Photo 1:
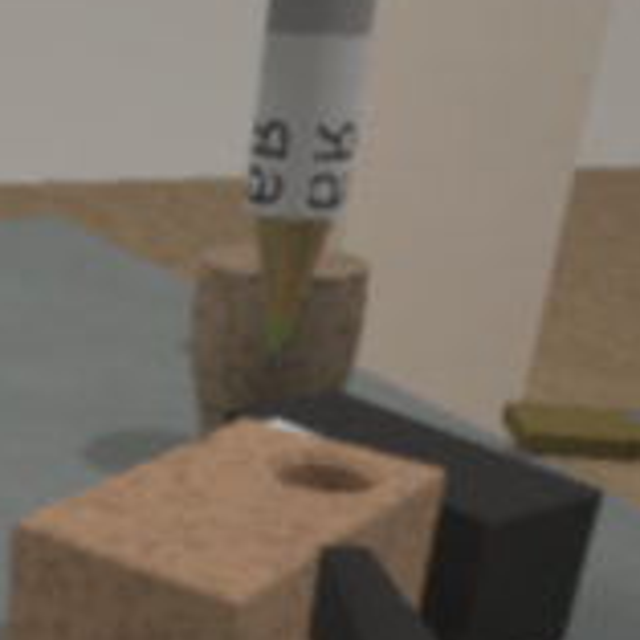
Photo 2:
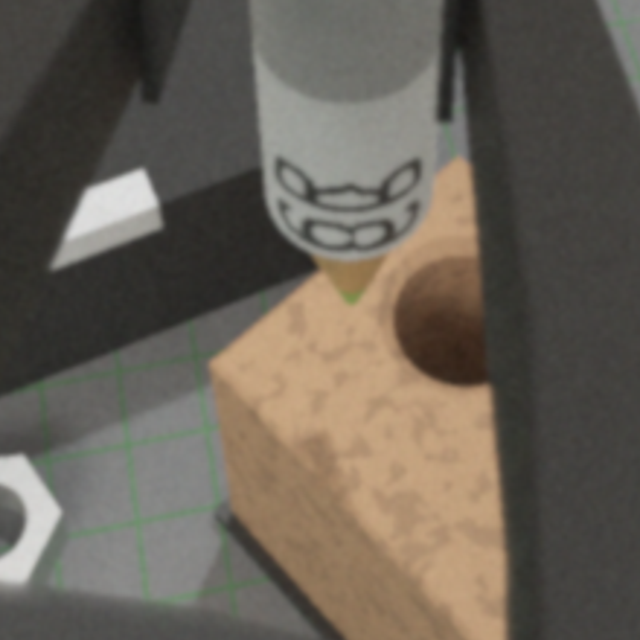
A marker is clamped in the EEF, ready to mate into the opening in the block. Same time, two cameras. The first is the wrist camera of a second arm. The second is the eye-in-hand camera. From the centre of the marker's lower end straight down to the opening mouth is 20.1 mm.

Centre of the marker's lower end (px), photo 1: x=275, y=350
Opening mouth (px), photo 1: x=325, y=471
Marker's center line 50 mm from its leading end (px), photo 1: x=311, y=78
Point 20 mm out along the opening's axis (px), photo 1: x=341, y=372
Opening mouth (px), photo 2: x=464, y=313
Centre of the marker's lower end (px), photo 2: x=351, y=298
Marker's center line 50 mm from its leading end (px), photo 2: x=348, y=67
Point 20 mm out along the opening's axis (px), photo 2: x=471, y=239
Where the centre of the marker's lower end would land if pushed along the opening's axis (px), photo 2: x=352, y=370
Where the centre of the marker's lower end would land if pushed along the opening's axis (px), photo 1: x=263, y=446
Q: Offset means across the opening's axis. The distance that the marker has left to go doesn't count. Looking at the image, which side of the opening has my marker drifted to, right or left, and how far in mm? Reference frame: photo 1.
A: Left, 13 mm
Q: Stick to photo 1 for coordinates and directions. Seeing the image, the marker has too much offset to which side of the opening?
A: The left
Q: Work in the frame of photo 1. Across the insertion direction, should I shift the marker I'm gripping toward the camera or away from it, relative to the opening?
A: I should shift it toward the camera.
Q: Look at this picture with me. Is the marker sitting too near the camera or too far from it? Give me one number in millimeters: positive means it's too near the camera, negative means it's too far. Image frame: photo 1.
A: -11 mm
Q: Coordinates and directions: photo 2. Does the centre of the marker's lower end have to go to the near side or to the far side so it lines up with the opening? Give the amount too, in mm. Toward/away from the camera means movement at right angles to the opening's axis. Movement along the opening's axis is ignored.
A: Far side, 9 mm
